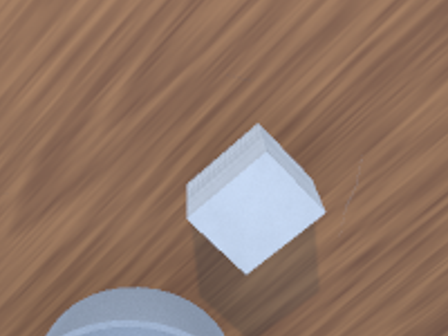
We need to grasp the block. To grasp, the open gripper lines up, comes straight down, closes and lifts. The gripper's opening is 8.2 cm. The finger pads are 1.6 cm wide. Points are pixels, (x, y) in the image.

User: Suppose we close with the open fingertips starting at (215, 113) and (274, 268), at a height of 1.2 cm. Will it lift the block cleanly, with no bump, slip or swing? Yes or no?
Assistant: Yes
